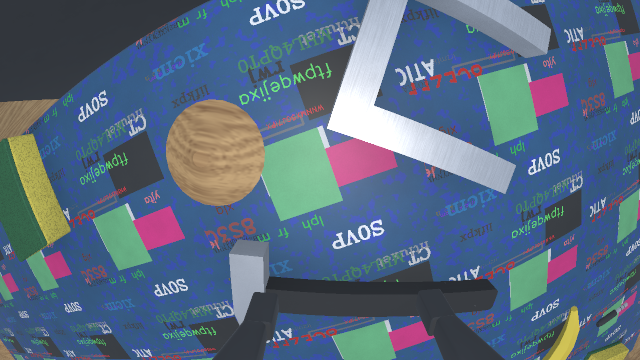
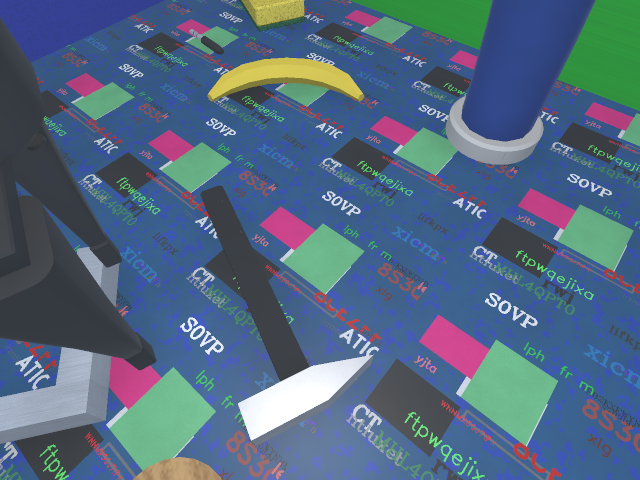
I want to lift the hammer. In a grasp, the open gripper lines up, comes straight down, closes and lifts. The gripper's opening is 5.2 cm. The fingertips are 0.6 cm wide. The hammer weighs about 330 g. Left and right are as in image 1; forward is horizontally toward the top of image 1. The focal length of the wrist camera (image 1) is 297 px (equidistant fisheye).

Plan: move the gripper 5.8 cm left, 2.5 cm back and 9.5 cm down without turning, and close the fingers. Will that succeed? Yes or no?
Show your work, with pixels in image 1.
Open fingertips: (219, 246) and (291, 249)
Their height above the table: 0.5 cm
Way in: clear.
The fingers overlap it by 1.8 cm from their tips.
Width at the pads: 2.2 cm
Once gripped, the pads press on it head-on.
Weight: about 330 g
Center of mass: (267, 292), 3.5 cm horizontally from the middle of where it's gripped
The pads can hold that.
Answer: Yes
